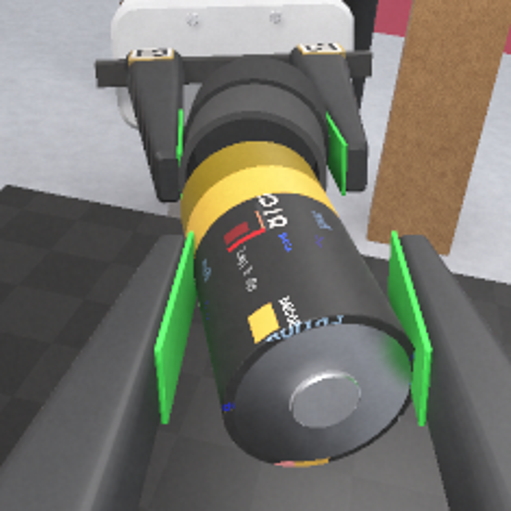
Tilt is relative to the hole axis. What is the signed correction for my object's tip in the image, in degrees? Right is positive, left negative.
14.2°

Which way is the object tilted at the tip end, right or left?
Left
